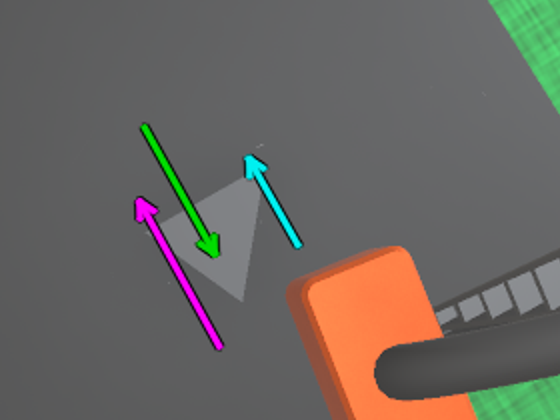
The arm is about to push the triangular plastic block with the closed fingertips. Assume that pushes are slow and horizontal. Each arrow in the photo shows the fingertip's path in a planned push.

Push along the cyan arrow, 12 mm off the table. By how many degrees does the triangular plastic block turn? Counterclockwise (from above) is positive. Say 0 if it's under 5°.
15
